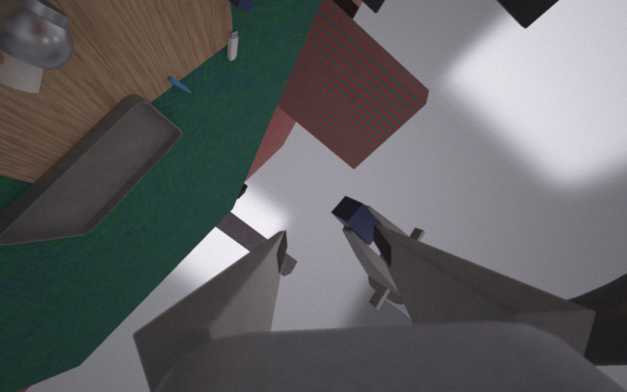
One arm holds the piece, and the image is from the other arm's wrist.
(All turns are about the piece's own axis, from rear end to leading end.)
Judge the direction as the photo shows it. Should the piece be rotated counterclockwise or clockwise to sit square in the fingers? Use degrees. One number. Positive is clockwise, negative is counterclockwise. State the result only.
-8
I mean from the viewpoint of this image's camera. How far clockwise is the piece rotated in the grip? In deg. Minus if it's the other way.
8
